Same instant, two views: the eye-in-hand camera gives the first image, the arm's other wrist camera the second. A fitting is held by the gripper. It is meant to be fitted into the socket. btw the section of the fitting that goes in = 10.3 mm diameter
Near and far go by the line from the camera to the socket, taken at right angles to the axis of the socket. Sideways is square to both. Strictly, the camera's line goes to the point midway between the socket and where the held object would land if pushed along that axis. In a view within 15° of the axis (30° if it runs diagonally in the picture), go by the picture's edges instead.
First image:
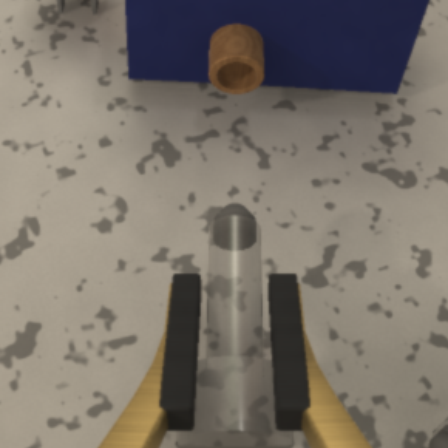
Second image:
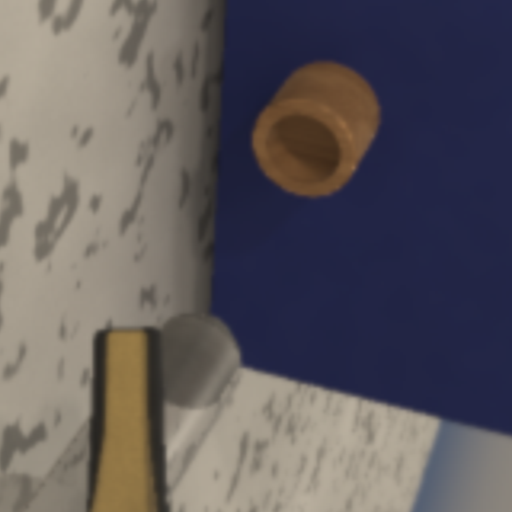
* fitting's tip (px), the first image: (234, 209)
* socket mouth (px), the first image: (236, 76)
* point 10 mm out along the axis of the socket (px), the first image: (236, 101)
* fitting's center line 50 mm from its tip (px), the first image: (234, 406)
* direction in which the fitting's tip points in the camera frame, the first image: [0.00, -0.79, 0.62]
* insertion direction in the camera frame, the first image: [0.00, -0.79, 0.62]
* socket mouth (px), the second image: (303, 149)
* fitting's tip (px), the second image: (209, 332)
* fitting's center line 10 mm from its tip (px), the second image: (179, 380)
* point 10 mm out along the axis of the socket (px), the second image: (282, 181)
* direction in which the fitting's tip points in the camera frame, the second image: [0.40, -0.46, 0.80]
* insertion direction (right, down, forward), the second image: [0.40, -0.46, 0.80]
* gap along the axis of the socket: 48.8 mm
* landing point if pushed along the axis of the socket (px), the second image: (326, 150)
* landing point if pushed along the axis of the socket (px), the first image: (234, 67)

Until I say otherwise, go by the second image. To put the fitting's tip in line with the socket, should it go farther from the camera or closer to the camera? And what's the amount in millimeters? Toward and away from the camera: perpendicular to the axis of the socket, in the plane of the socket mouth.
farther, 2.2 mm

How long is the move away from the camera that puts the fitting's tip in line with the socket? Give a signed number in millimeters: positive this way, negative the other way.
+2.2

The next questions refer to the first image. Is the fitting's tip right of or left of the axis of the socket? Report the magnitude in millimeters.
left, 0.5 mm
